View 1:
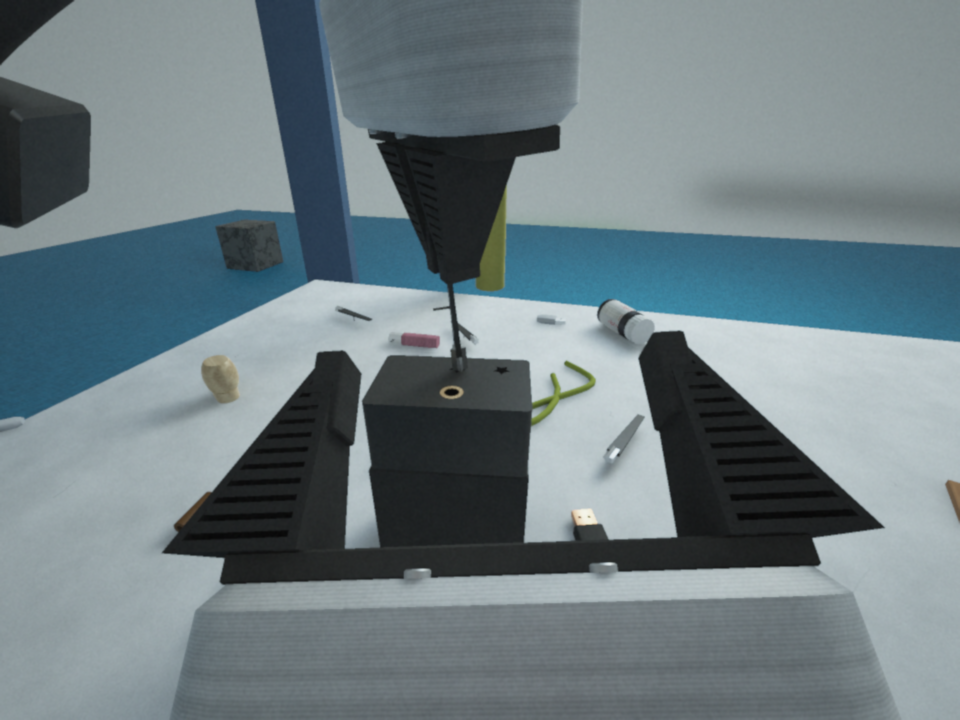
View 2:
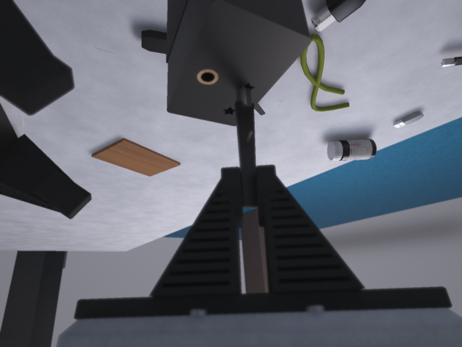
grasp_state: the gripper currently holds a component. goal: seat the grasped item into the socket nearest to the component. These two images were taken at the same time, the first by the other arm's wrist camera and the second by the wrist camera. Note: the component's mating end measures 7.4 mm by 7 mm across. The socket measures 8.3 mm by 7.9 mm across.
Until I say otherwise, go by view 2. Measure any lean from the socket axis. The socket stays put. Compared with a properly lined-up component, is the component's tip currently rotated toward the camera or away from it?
The tip is rotated 6° away from the camera.

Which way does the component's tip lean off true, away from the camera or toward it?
Away

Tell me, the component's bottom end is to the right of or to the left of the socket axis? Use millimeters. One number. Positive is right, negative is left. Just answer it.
-2.0

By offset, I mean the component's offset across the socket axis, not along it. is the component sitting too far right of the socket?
no

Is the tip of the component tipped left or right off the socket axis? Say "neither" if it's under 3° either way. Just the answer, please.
neither

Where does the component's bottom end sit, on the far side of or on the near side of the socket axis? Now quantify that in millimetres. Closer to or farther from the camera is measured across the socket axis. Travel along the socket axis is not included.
Far side, 0.4 mm

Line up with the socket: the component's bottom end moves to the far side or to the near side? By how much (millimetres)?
Near side, 0.4 mm

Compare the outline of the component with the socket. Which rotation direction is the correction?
Clockwise

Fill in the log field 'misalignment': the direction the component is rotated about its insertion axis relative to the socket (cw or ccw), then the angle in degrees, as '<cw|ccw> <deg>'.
ccw 14

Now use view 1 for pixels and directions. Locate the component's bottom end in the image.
(460, 368)

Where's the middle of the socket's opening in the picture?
(457, 368)

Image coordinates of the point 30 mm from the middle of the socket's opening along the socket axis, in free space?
(456, 310)

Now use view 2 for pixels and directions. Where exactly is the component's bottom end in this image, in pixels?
(243, 90)

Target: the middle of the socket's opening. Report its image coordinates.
(247, 88)

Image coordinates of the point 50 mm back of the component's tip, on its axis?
(248, 176)

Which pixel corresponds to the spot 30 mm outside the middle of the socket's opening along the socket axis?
(252, 139)

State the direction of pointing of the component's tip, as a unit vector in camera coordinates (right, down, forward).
[-0.03, -0.89, 0.46]

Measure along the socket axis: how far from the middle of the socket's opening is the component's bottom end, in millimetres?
1.0 mm

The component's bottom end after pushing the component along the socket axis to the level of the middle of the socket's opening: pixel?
(243, 89)

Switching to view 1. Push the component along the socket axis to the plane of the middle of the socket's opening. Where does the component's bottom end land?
(460, 370)

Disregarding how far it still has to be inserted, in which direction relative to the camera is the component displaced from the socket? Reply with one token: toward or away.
toward

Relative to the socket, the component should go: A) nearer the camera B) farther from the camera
B

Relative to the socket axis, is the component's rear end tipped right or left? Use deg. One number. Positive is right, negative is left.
-5

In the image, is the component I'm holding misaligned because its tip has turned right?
Yes
